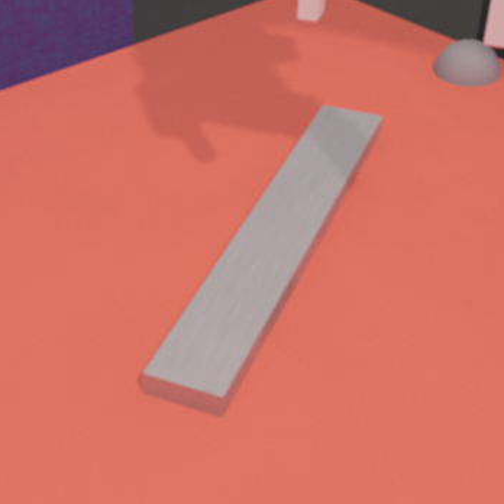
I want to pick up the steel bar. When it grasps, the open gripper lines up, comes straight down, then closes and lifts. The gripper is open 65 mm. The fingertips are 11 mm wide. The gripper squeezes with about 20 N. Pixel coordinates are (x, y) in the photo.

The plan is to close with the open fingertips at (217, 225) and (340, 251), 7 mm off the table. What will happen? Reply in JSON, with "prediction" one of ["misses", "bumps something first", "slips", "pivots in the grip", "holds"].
{"prediction": "holds"}
